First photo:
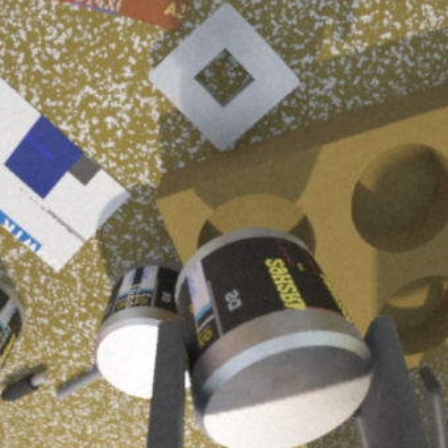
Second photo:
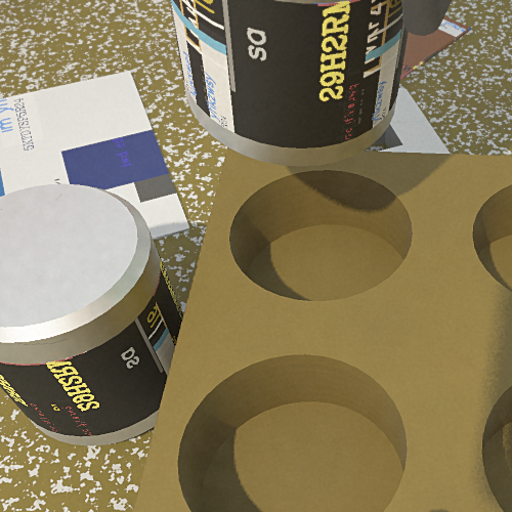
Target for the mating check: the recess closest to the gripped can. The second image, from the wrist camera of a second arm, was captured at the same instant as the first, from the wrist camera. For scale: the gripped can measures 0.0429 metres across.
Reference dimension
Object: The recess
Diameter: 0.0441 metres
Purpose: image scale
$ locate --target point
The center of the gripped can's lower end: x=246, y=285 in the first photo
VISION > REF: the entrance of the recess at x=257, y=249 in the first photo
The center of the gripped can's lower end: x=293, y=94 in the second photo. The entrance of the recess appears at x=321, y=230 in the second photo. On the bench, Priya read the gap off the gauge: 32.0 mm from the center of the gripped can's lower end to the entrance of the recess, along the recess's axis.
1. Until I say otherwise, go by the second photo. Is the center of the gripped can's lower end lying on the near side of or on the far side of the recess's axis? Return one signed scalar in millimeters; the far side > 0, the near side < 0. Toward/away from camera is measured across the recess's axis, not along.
+8

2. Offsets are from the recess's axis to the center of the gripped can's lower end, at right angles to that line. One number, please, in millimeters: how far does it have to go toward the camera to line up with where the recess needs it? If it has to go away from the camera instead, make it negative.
+8 mm

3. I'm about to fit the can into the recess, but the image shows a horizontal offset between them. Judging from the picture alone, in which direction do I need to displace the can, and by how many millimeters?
Right, 3 mm.

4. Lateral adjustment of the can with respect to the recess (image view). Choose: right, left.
Right

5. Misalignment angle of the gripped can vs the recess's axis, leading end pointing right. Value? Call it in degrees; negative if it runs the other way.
-6

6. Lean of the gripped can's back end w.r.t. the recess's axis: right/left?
Right

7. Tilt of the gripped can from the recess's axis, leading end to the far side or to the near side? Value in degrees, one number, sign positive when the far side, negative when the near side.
+8

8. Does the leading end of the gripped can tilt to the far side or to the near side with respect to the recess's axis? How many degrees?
8° to the far side

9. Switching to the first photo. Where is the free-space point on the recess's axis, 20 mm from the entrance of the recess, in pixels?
x=262, y=279

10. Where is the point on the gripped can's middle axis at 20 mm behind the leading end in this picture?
x=263, y=331

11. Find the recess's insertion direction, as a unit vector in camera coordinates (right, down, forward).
[0.00, -0.41, 0.91]

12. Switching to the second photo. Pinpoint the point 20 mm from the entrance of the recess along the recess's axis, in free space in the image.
x=314, y=164

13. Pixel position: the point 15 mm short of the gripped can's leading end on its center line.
x=293, y=31

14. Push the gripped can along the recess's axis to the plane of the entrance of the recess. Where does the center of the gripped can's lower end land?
x=308, y=209

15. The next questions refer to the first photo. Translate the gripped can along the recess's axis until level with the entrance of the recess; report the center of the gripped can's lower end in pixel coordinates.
x=240, y=236

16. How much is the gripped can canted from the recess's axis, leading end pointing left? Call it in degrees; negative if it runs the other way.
+8

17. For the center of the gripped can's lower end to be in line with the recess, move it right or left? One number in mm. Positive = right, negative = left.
+5

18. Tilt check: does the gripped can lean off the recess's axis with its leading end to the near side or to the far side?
Near side

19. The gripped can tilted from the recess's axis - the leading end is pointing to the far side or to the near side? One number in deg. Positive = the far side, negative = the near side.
-6
